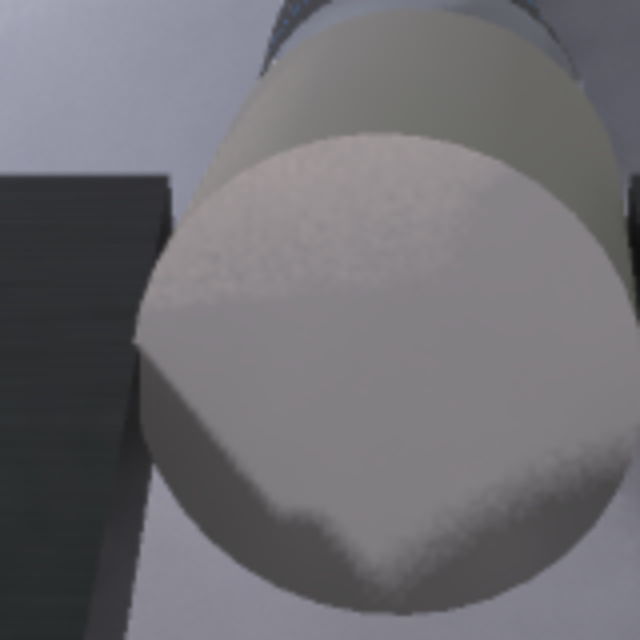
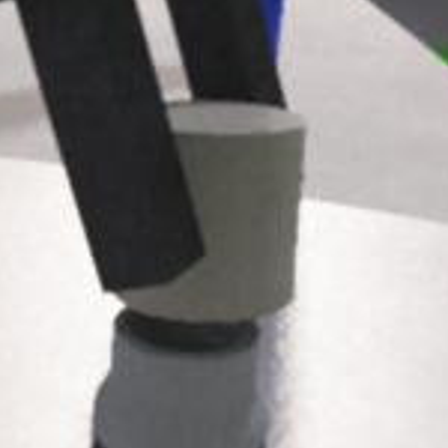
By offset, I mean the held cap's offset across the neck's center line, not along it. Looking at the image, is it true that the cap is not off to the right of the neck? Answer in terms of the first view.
Yes

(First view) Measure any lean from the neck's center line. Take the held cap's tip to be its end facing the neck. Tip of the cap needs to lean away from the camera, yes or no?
Yes

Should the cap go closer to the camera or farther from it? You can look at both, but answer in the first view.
Farther

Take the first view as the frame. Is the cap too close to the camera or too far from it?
Too close

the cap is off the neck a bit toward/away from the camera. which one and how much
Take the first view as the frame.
toward, 2 mm

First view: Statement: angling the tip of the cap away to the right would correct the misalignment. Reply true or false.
false

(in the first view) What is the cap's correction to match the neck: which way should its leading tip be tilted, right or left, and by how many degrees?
Left, 6 degrees

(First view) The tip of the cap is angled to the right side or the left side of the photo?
It is angled to the right side.
